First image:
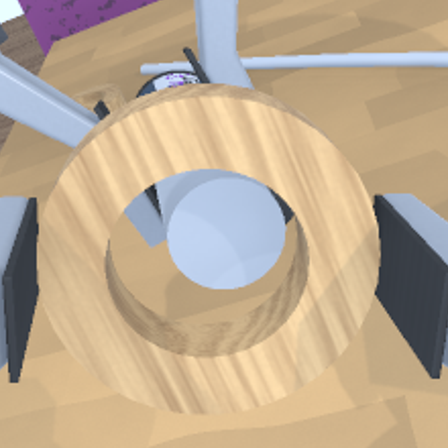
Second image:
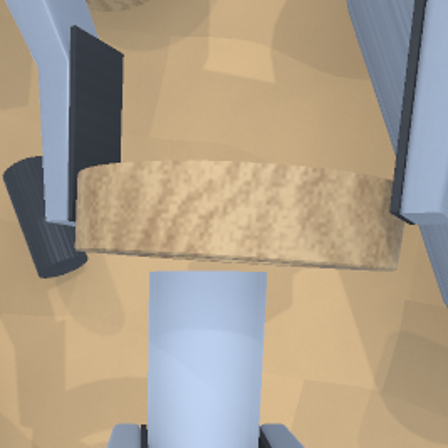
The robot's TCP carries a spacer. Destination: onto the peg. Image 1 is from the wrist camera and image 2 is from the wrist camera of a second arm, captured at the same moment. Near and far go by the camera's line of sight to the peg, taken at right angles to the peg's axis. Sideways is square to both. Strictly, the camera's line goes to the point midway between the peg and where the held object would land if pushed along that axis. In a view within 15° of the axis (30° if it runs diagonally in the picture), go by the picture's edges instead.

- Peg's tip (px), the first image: (226, 235)
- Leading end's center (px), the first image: (202, 240)
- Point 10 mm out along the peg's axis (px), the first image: (236, 259)
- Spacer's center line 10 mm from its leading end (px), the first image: (206, 266)
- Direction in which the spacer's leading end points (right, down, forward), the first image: [0.03, -0.34, 0.94]
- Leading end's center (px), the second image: (231, 261)
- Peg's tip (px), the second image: (207, 272)
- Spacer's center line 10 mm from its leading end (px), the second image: (238, 189)
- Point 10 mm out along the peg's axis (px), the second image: (209, 202)
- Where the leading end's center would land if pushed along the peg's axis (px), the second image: (231, 272)
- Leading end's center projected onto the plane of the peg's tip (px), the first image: (201, 236)

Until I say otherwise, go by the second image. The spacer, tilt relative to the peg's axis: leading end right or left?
Left

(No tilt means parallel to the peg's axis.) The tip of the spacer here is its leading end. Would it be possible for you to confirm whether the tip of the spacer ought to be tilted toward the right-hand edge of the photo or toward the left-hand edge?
It ought to be tilted toward the right-hand edge.

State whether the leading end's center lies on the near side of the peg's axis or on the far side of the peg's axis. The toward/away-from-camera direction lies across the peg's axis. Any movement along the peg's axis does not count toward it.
Near side

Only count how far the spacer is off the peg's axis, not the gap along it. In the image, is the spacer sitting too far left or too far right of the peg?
Right

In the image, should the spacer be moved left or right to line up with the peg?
Left

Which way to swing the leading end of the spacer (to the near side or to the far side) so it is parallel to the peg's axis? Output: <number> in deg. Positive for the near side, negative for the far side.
1

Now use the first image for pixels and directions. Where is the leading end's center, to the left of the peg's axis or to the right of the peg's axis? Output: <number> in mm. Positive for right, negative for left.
-4

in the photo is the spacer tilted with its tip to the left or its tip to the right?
right

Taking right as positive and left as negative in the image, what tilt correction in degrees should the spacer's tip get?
-3°
